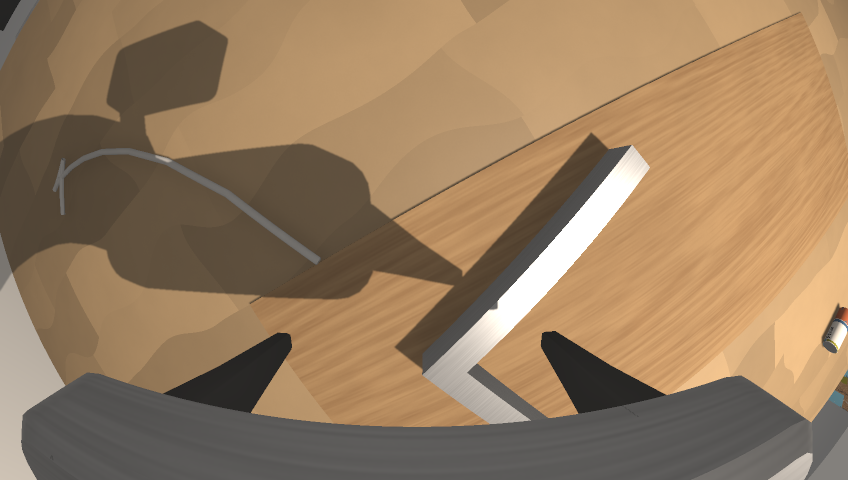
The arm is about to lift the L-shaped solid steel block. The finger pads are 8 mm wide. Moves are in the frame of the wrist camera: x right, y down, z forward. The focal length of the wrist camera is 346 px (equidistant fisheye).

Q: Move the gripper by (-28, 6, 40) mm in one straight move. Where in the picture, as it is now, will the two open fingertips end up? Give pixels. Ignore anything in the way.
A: (272, 327) and (463, 331)

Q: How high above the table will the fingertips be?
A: 15 mm

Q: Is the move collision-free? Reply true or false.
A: false
